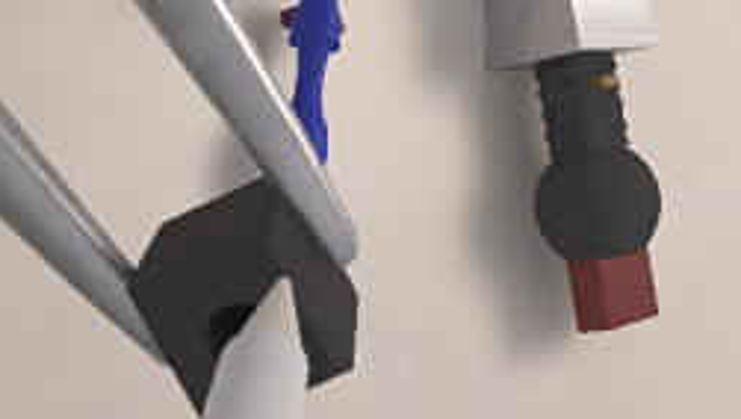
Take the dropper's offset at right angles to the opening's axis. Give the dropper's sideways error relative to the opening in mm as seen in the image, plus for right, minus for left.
+3.5 mm

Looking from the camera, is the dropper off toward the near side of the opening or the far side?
Near side

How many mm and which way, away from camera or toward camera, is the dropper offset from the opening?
11.0 mm toward the camera.
